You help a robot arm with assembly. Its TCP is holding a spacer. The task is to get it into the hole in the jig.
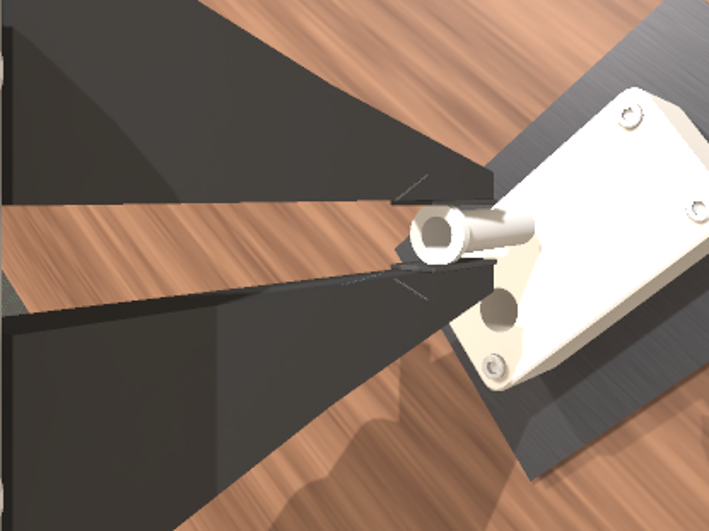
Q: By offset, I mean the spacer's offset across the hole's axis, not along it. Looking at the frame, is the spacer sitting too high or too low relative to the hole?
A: Too high
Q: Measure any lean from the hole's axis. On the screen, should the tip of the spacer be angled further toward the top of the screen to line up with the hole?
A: No
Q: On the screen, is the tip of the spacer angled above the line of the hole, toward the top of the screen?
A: Yes
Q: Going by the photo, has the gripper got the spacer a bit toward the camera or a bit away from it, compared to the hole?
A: A bit toward the camera, 13.0 mm.
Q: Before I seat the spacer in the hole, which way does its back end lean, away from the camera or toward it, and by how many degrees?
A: Toward the camera, by 3 degrees.
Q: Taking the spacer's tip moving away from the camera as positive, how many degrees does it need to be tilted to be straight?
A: -3°
